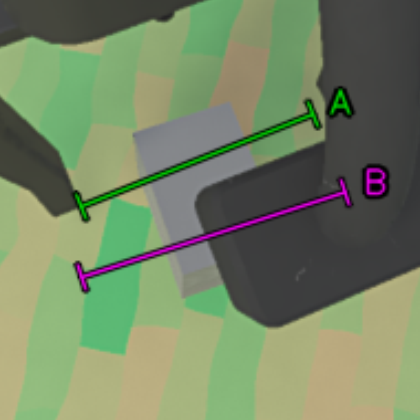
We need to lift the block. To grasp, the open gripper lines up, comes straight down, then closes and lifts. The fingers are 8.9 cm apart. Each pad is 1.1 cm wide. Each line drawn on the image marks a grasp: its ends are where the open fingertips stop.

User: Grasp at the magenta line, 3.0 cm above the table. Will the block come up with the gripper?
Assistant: Yes.
